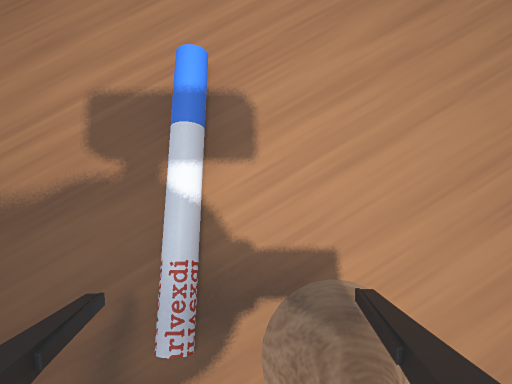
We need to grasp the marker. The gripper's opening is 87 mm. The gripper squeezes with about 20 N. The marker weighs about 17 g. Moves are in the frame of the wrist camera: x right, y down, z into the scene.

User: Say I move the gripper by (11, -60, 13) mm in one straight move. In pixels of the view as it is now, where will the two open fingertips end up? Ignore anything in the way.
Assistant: (148, 131) and (372, 127)

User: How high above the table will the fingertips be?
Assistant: 37 mm

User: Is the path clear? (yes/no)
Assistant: yes
